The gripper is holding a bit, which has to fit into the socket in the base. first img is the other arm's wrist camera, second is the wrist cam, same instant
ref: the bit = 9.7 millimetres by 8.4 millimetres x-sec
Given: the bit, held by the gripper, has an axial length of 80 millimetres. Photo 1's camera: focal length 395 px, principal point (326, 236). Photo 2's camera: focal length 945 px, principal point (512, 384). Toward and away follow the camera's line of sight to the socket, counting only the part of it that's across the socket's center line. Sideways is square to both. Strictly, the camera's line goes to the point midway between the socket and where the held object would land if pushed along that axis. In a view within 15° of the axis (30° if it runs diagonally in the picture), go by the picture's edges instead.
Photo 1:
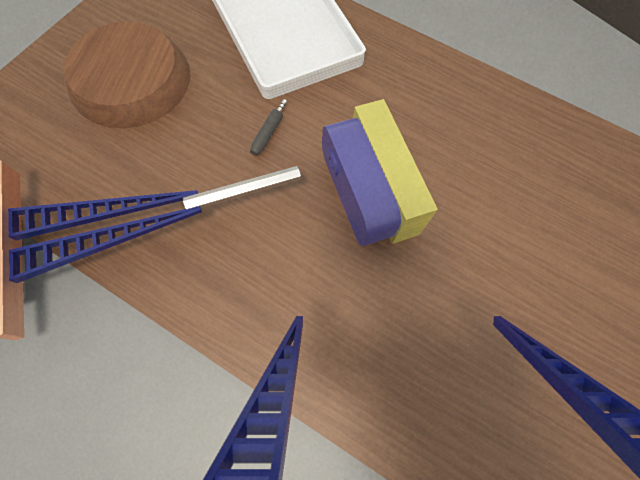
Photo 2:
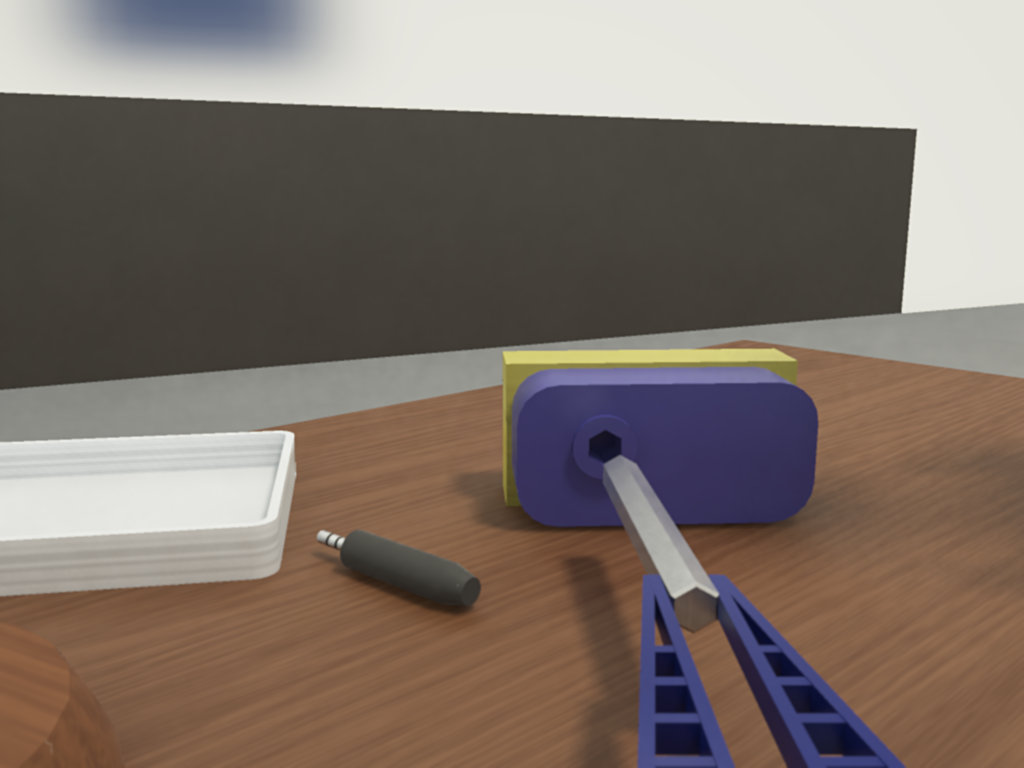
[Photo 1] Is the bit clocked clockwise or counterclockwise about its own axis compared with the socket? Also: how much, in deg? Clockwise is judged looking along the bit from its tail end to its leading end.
0°
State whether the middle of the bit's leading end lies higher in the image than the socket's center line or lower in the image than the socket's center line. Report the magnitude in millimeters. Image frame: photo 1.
0 mm
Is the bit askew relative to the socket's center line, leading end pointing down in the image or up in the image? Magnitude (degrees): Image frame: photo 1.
0°
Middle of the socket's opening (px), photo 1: (331, 163)
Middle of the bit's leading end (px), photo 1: (299, 172)
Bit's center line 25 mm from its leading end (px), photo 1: (264, 182)
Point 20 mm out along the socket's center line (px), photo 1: (304, 171)
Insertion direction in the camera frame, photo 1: [0.94, -0.30, 0.15]
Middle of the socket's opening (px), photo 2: (605, 448)
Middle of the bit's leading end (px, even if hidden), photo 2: (619, 472)
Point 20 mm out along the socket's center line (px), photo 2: (617, 469)
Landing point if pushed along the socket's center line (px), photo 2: (605, 448)
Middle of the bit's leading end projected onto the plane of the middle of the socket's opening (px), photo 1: (331, 163)
